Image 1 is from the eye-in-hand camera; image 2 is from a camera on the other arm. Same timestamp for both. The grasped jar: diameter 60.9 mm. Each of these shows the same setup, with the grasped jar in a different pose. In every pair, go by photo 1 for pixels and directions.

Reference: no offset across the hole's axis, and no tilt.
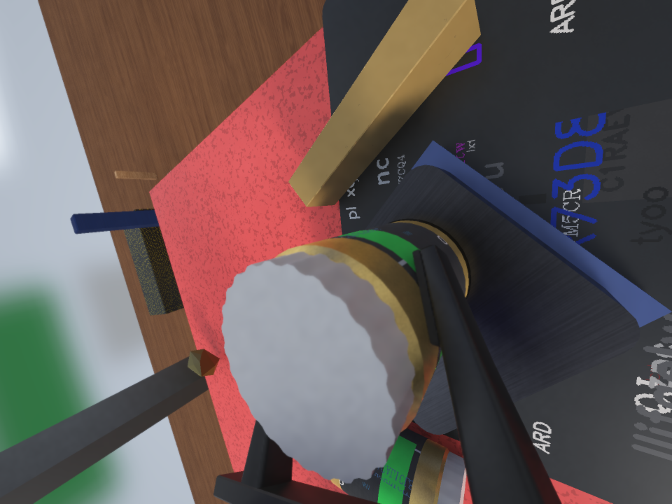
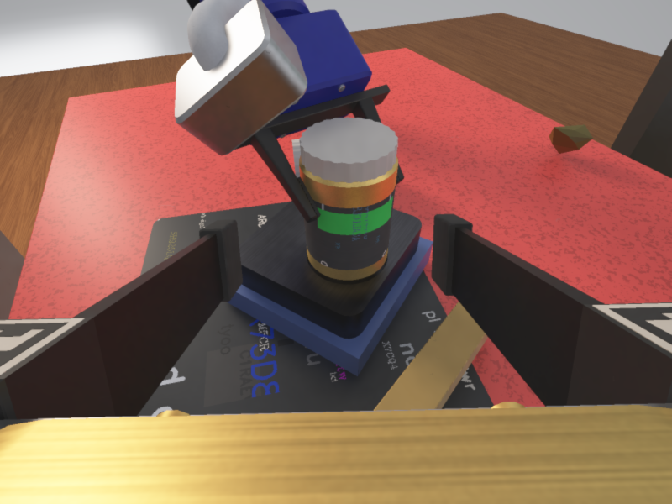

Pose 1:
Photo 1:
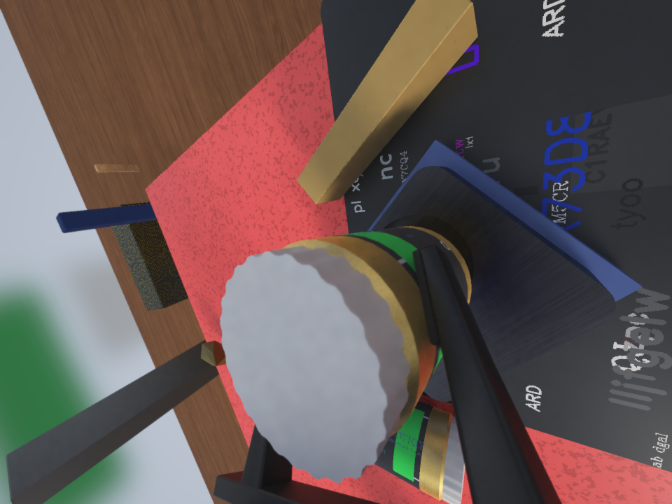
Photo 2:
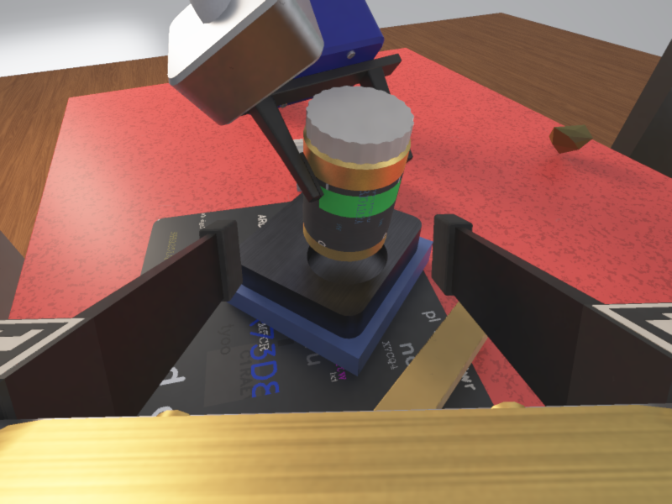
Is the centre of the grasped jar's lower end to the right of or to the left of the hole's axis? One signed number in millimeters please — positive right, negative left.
1.9
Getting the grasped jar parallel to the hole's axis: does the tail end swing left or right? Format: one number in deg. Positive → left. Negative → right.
-5
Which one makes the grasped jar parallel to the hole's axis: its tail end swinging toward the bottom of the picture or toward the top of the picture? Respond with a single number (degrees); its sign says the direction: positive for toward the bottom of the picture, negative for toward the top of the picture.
7
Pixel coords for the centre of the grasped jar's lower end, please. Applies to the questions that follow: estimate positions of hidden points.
(410, 281)
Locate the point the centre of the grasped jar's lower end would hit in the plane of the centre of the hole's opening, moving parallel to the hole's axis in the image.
(420, 268)
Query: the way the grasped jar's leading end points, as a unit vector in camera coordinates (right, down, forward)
[0.59, -0.13, 0.80]

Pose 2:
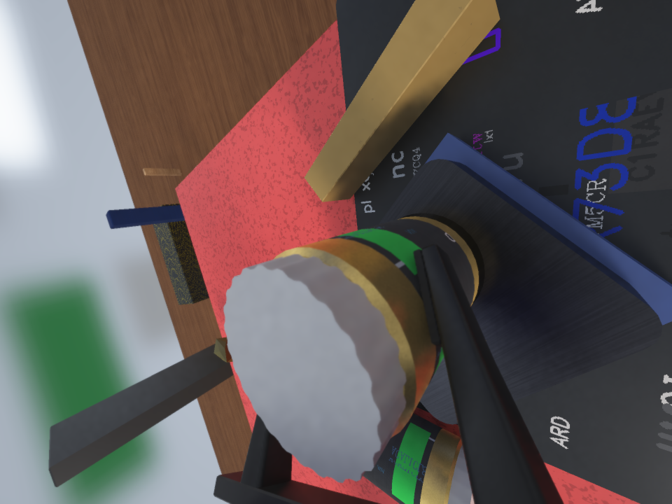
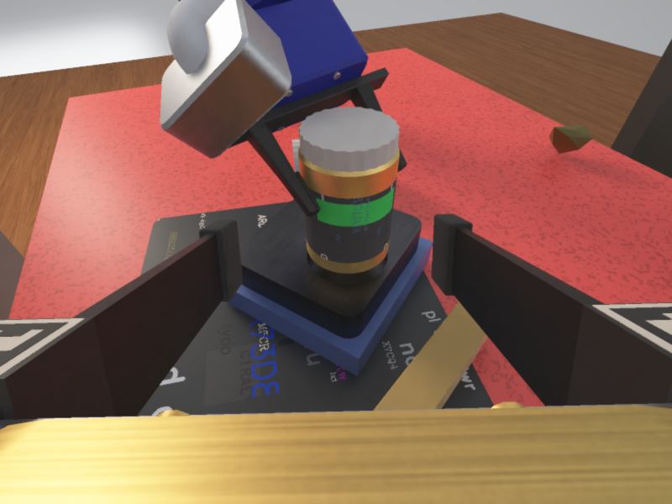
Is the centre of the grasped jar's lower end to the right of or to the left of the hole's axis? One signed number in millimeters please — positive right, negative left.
-0.2
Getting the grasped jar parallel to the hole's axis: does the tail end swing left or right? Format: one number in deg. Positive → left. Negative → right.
0
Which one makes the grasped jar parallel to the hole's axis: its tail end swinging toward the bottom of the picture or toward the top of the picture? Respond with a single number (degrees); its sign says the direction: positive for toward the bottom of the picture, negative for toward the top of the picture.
0
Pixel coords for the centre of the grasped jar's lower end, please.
(416, 272)
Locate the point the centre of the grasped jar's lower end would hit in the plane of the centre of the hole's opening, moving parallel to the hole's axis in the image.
(421, 267)
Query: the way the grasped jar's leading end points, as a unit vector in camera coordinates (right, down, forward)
[0.62, -0.22, 0.76]

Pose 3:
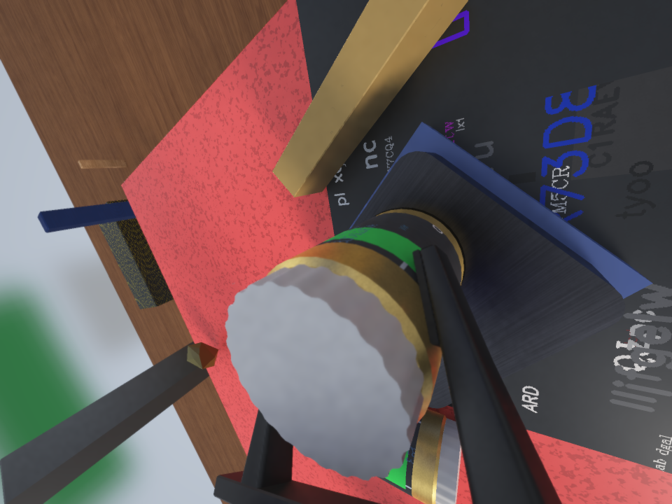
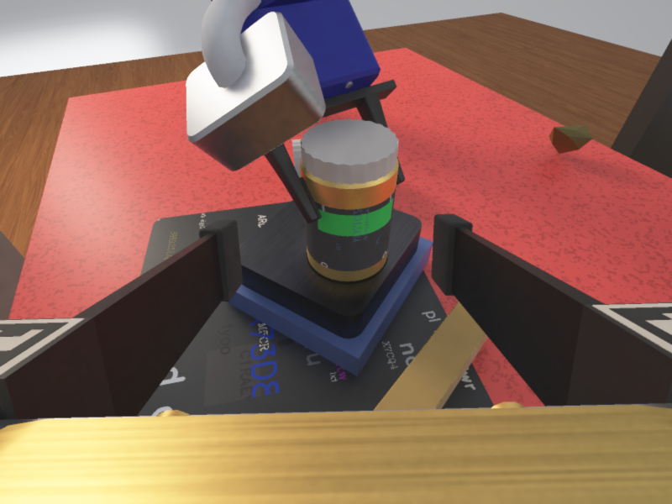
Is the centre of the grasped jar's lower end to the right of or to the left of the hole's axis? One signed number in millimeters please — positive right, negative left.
0.0
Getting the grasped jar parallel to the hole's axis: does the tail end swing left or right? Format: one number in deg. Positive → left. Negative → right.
0
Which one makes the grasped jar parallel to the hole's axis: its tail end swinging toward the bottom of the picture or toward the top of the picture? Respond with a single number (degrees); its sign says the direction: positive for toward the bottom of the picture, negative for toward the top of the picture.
0
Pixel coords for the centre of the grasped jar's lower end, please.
(403, 262)
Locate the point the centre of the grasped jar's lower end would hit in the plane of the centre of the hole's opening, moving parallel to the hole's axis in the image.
(403, 262)
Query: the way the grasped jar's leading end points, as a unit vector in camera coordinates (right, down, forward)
[0.51, -0.31, 0.80]

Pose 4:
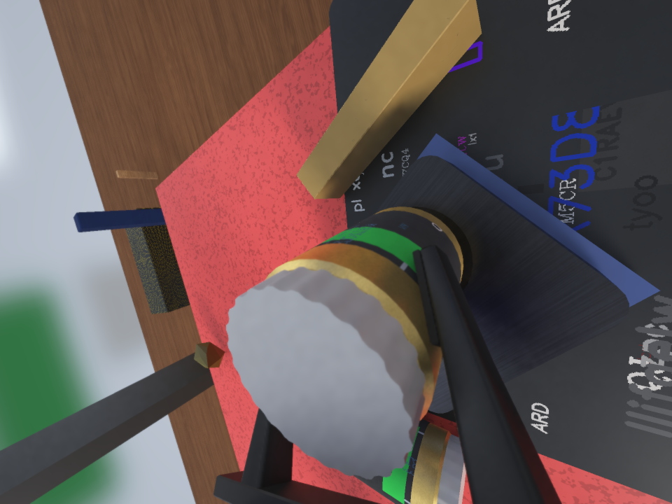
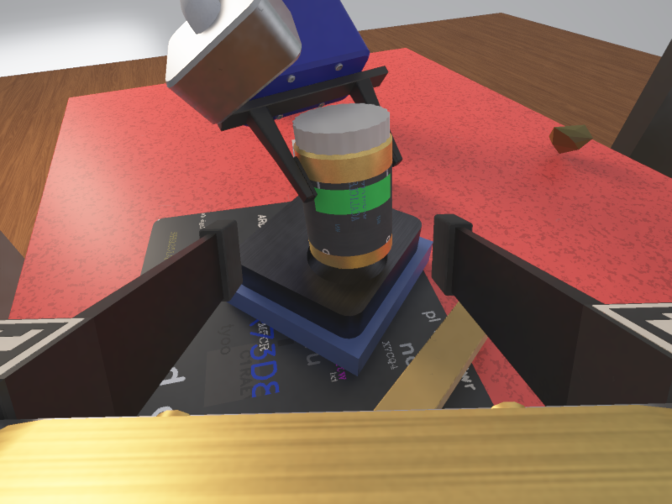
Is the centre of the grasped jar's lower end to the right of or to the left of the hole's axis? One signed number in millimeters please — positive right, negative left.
-2.5
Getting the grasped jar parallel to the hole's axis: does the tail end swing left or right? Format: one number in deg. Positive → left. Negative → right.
4
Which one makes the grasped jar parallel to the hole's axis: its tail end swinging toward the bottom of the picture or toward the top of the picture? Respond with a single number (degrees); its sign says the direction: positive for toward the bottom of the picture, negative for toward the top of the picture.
-8
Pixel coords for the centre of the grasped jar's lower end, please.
(403, 260)
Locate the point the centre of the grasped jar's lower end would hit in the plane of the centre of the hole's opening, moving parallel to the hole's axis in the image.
(409, 256)
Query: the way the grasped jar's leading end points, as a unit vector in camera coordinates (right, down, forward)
[0.50, -0.33, 0.80]

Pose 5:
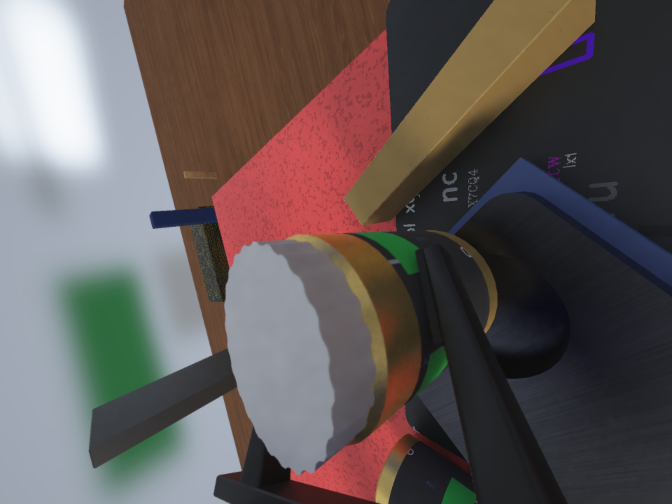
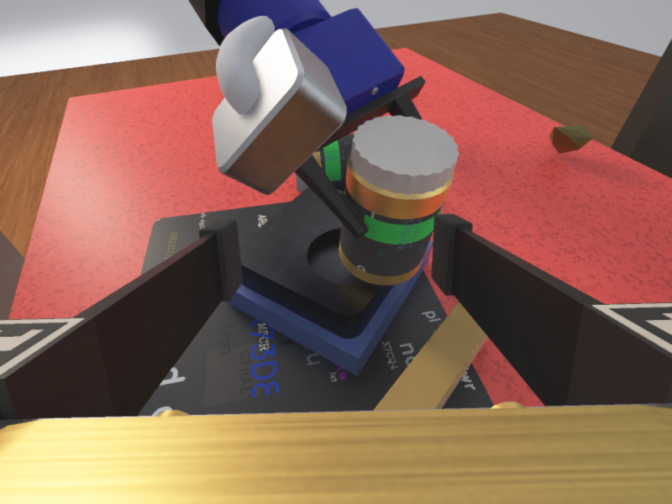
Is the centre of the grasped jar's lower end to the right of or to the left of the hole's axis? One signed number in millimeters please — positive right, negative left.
-23.3
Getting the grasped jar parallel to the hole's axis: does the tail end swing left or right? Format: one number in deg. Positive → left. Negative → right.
-4
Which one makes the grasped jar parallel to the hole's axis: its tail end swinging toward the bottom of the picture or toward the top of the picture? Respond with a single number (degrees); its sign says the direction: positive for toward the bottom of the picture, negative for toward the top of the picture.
6
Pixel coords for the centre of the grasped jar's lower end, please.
(431, 289)
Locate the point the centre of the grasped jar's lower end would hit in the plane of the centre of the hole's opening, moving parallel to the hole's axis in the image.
(437, 285)
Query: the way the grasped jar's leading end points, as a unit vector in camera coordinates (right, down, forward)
[0.74, -0.07, 0.67]
